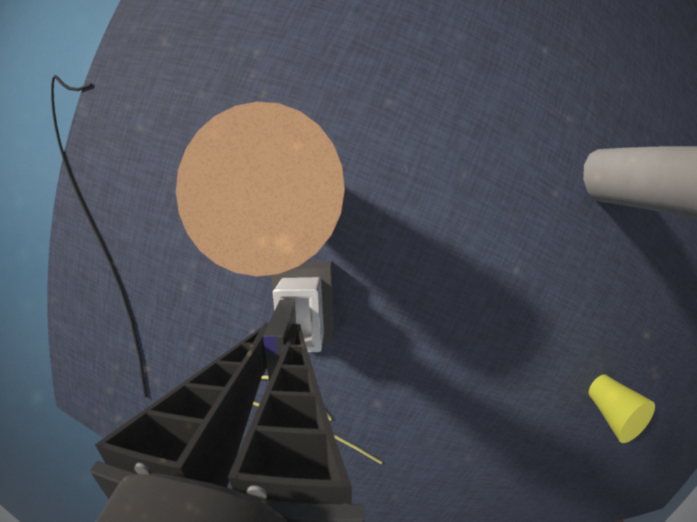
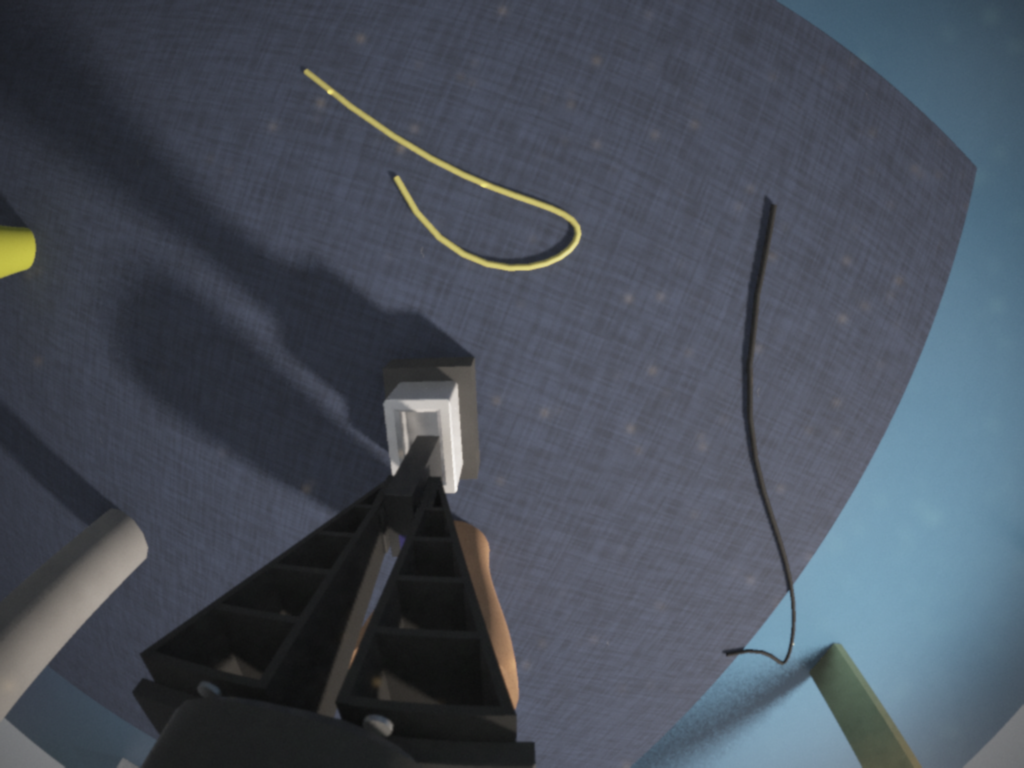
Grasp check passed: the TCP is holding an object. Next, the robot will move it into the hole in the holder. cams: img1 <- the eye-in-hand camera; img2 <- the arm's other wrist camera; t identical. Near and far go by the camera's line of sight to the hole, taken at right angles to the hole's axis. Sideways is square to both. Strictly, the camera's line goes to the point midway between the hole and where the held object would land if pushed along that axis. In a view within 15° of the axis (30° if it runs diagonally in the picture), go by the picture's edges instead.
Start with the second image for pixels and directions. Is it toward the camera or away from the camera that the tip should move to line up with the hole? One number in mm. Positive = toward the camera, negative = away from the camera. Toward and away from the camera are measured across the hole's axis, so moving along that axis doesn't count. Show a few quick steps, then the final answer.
The second image: tip at (430, 462), hole at (420, 448)
The first image: tip at (288, 318), hole at (297, 322)
Let g be the gap along the axis, d the offset away from the second image's camera, and s the offset to the right in the second image
s ≈ 7.0 mm
In the second image it looks 4.2 mm out along the axis: 0.44 g + 0.9 d - 0.03 s = 4.2
In the first image it looks -0.5 mm out along the axis: 0.43 g - 0.9 d - 0.07 s = -0.5
Solving: g = 5.1 mm, d = 2.4 mm
=> 2.4
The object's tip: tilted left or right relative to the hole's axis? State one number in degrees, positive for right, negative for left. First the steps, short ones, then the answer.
Tip at (430, 462)
50 mm back along its center line: (405, 519)
If it were straight, that would be at (409, 519)
The difference has a component of 3.8 px left
At about 2.66 px/mm, that's 3.8 / 2.66 = 1.4 mm
Its rear end leans asin(1.4 / 50) = 2° that way, so its tip points right
=> 2
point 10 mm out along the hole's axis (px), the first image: (295, 328)
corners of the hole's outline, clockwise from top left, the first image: (282, 299), (308, 298), (311, 344), (287, 344)
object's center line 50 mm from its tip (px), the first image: (277, 353)
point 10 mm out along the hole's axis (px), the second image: (416, 457)
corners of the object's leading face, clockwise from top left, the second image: (417, 435), (439, 435), (443, 489), (421, 488)
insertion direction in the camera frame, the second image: [0.01, -0.28, 0.96]
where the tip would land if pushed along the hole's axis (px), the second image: (432, 458)
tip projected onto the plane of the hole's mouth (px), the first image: (289, 315)
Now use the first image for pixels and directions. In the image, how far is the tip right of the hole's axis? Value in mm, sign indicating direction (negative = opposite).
-6.9
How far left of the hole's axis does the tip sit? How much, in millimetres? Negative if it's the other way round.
6.9
